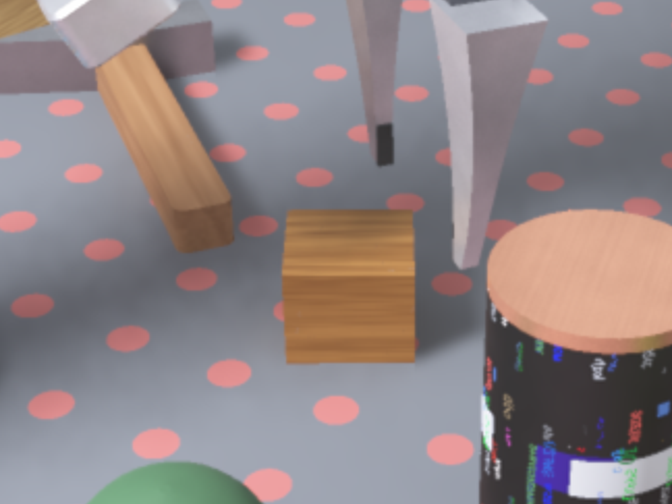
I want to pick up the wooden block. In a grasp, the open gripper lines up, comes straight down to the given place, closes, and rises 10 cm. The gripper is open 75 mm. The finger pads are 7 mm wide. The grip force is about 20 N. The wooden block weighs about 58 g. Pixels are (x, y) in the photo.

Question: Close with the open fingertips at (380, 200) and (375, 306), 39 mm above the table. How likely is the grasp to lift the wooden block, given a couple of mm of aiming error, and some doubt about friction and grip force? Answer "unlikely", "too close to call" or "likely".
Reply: too close to call
